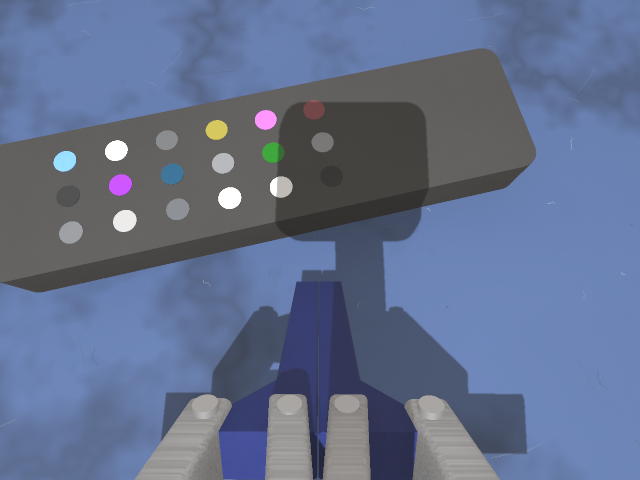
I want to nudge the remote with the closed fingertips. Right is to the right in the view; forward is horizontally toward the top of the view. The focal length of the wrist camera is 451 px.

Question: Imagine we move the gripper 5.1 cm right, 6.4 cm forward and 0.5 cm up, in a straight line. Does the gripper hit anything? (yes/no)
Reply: yes
